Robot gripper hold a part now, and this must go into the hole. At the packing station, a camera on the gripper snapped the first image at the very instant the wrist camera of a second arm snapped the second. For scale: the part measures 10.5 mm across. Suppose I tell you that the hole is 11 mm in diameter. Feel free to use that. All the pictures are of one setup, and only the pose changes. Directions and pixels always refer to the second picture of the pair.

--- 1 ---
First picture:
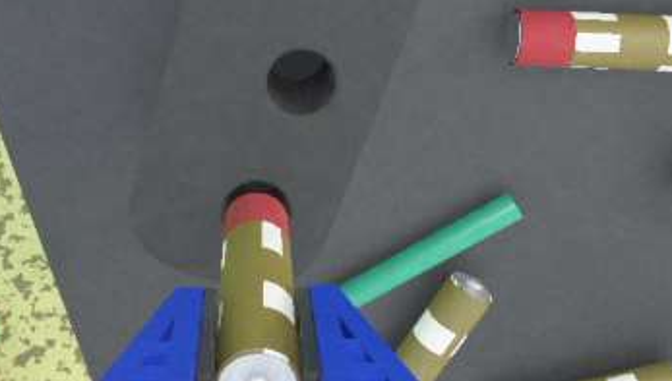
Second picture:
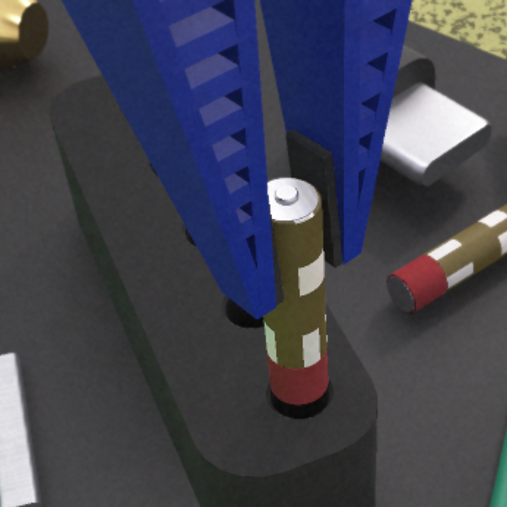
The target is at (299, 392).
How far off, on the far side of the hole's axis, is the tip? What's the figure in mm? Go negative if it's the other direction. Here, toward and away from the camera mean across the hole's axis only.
0.0
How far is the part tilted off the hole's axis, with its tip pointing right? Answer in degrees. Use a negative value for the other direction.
0
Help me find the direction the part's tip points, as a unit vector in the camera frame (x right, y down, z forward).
[-0.02, 0.64, 0.77]

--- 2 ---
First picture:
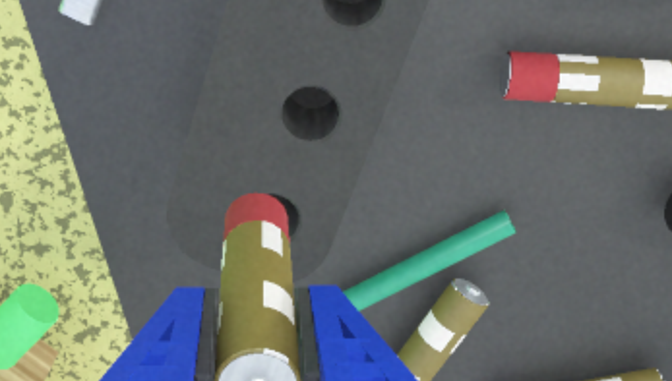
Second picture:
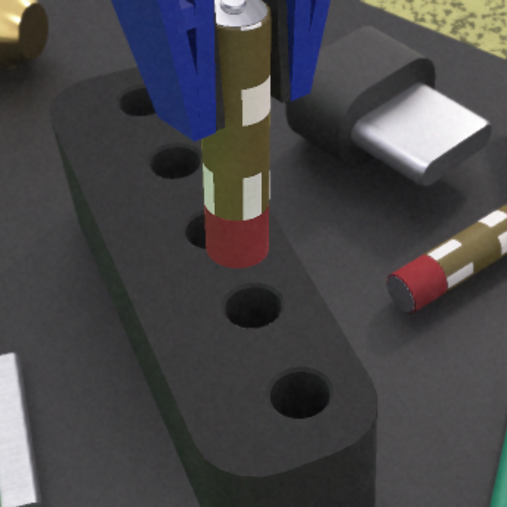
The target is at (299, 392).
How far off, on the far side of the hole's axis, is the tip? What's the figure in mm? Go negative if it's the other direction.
10.8
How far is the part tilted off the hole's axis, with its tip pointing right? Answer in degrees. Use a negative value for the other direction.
-4
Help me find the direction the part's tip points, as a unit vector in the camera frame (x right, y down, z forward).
[-0.09, 0.68, 0.73]

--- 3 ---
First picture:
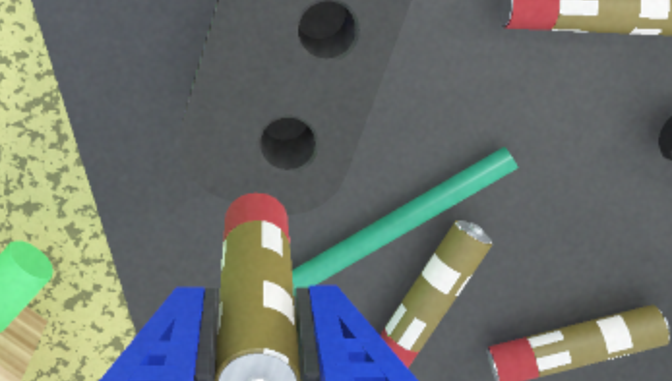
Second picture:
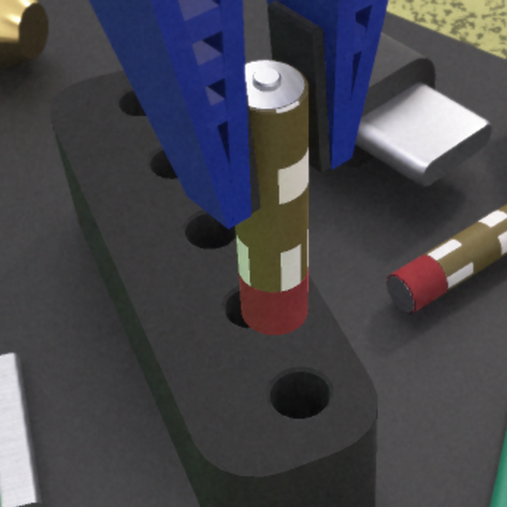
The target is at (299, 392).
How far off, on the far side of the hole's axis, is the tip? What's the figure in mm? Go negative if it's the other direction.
-6.5
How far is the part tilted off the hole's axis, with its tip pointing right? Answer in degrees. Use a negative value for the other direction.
-2
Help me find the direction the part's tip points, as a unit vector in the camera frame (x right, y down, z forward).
[-0.06, 0.60, 0.79]

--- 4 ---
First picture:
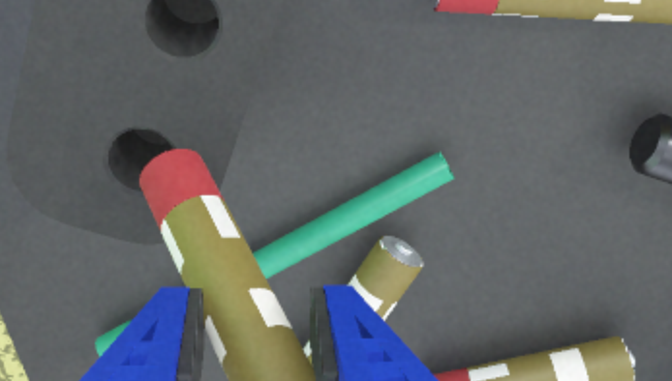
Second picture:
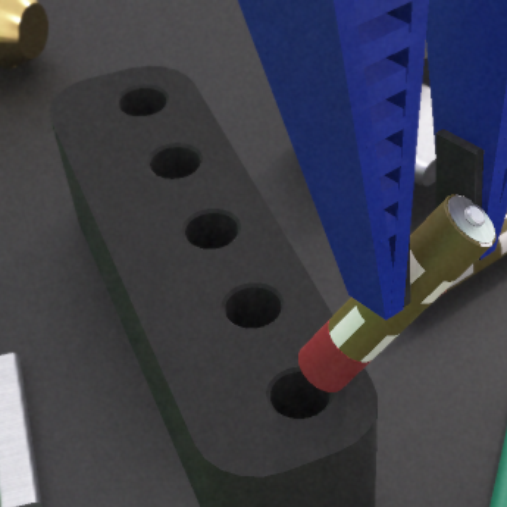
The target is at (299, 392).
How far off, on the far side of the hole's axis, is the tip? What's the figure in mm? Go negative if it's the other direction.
3.0
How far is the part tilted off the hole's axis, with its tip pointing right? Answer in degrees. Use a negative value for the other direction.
-34
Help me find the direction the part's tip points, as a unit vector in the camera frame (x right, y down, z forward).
[-0.58, 0.54, 0.61]

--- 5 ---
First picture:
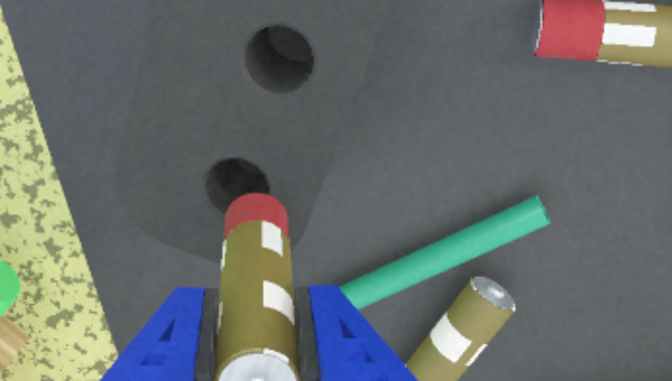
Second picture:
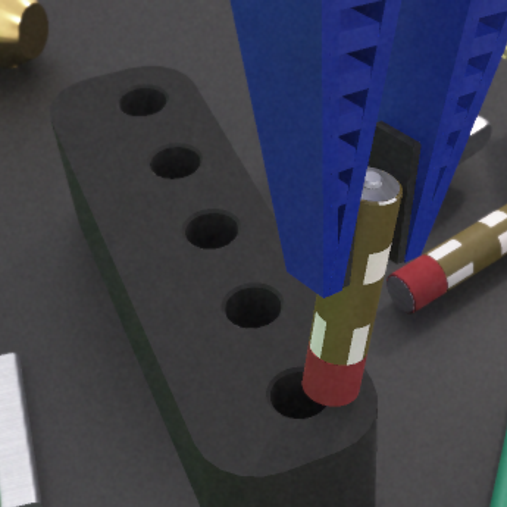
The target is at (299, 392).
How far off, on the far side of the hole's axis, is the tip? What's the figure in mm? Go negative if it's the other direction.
-0.9
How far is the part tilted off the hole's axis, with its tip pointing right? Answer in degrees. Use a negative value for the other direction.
-9
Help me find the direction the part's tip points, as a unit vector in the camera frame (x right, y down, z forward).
[-0.18, 0.73, 0.66]
